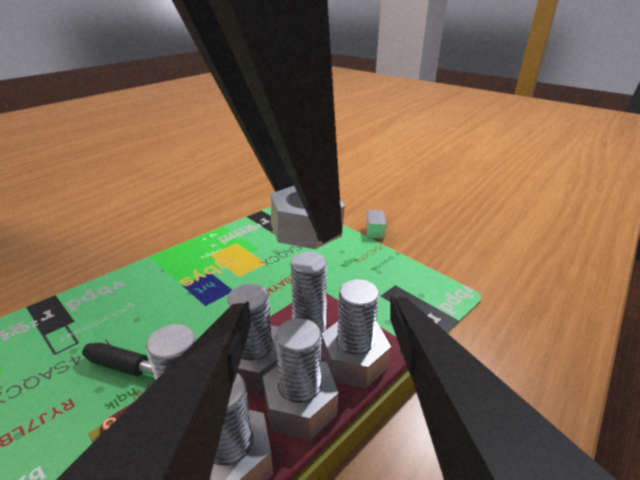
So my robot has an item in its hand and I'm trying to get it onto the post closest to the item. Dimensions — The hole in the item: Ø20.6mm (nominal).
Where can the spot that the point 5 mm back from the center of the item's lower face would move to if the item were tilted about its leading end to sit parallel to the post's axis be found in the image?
(305, 221)

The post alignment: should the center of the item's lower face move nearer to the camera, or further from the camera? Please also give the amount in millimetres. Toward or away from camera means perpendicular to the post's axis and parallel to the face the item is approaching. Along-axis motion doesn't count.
further, 3.5 mm

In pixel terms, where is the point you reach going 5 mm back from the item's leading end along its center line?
(306, 221)

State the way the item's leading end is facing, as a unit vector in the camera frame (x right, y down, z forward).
[-0.06, 0.85, 0.52]

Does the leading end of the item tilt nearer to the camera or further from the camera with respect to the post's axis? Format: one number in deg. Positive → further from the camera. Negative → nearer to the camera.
-1

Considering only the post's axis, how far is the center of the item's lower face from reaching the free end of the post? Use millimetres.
21.3 mm

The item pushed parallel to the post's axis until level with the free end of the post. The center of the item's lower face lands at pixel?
(306, 265)

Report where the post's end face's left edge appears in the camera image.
(291, 261)

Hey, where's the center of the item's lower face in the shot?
(305, 230)

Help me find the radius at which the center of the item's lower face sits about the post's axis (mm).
3.8 mm
